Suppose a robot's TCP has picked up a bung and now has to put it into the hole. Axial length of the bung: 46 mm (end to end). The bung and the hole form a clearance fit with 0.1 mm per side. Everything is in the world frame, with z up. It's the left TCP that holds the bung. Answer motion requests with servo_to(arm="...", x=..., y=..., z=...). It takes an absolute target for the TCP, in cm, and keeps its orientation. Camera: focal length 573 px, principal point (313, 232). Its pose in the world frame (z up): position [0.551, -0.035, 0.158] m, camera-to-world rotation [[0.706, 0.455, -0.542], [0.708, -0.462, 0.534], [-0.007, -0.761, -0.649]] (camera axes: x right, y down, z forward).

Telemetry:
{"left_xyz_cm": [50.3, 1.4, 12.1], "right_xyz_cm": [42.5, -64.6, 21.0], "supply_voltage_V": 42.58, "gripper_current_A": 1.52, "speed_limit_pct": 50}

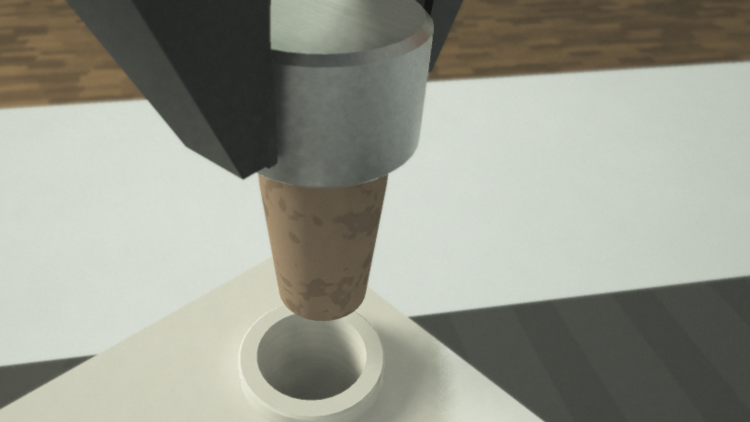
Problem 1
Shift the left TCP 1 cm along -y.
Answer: servo_to(arm="left", x=50.3, y=0.4, z=12.1)

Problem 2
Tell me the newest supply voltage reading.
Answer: 42.58 V
